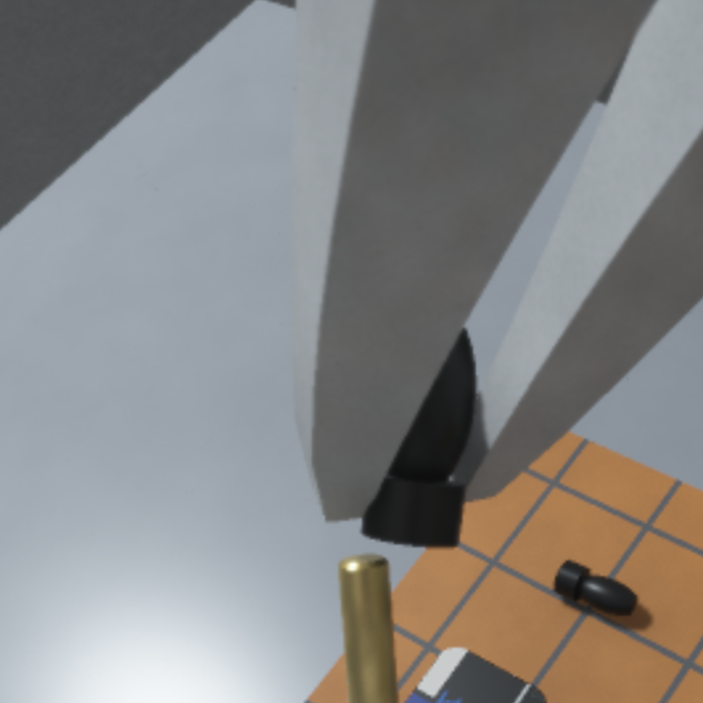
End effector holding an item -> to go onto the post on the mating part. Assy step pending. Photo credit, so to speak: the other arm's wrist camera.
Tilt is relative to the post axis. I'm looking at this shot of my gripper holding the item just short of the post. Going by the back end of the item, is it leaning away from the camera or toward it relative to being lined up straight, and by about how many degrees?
Away from the camera, 4°
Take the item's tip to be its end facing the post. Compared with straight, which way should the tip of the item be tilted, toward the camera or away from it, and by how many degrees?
Away from the camera, 4°
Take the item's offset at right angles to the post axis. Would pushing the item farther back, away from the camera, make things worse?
Yes
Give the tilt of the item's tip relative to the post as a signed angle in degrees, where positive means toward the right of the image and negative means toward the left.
-11°
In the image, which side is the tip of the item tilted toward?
Left
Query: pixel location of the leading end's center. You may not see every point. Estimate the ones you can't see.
(409, 540)
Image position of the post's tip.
(362, 558)
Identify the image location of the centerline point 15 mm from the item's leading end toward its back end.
(424, 426)
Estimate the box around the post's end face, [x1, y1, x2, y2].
[342, 554, 383, 562]
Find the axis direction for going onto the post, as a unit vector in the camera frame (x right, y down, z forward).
[0.06, 0.98, 0.16]
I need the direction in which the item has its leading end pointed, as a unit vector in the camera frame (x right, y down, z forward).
[-0.13, 0.99, 0.09]
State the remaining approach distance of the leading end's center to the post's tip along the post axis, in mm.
1 mm
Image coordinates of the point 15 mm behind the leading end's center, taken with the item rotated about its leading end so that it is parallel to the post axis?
(401, 426)
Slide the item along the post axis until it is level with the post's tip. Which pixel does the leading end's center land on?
(410, 551)
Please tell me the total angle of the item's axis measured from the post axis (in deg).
12 degrees
